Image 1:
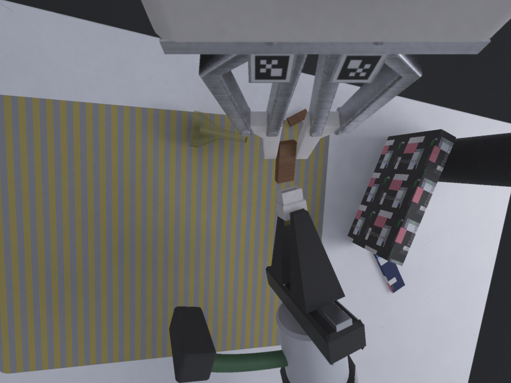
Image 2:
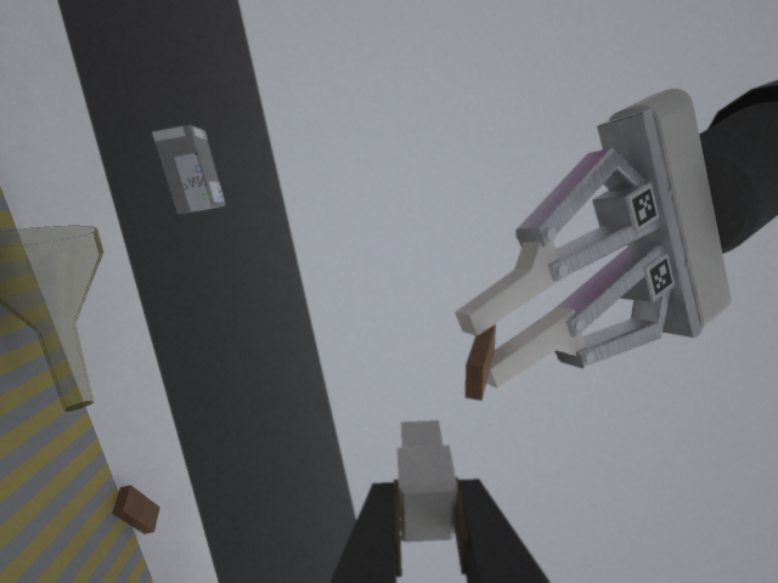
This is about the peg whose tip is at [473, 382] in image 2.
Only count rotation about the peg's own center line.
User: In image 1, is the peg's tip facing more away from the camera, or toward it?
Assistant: Away
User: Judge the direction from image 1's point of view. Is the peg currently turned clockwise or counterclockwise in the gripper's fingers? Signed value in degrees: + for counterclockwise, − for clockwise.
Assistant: 21
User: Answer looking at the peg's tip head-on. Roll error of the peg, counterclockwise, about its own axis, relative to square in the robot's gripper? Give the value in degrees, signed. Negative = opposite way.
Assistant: -21
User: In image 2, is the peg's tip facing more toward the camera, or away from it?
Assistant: Toward
